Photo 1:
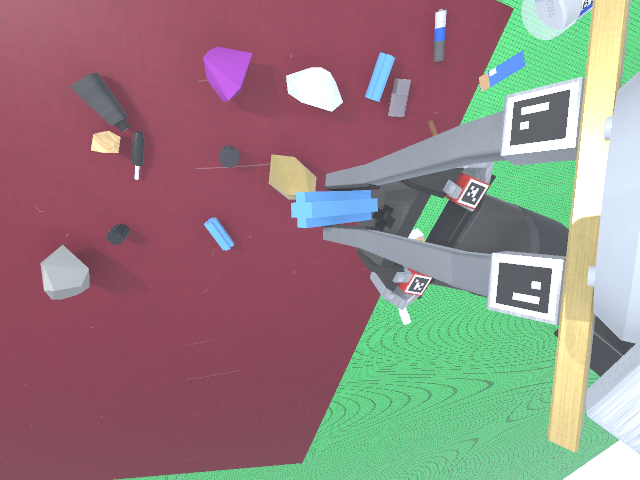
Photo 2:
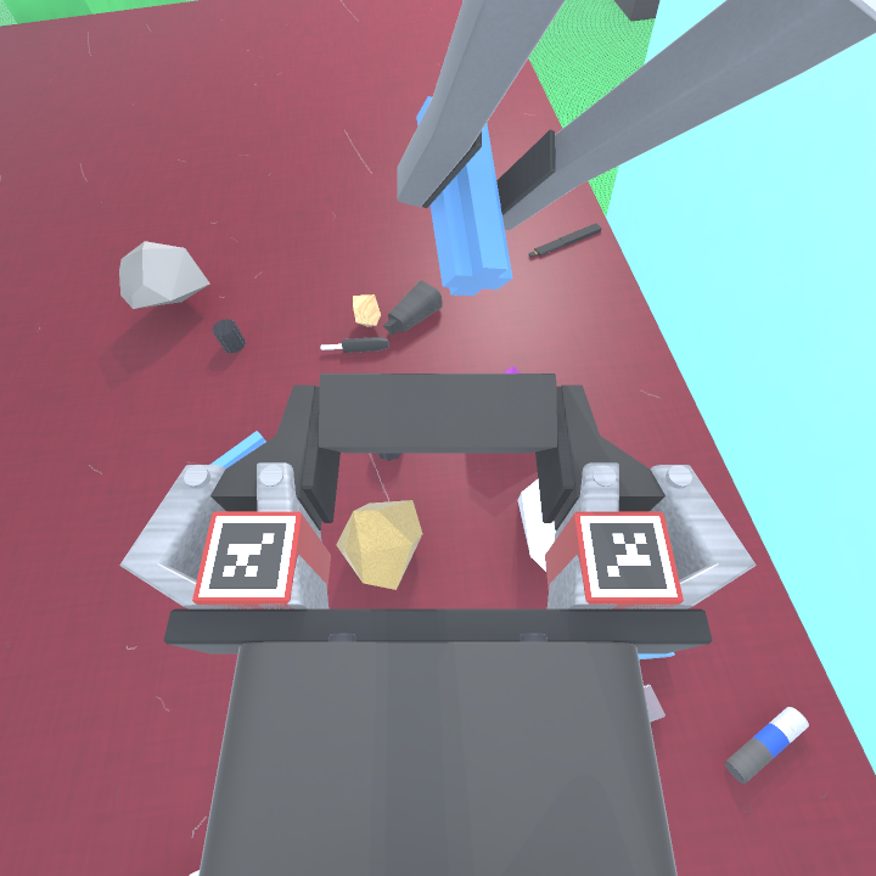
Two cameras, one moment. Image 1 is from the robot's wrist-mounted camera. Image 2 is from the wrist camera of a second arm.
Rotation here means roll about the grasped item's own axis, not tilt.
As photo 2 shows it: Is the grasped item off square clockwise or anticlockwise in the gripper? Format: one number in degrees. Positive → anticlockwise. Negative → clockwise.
0
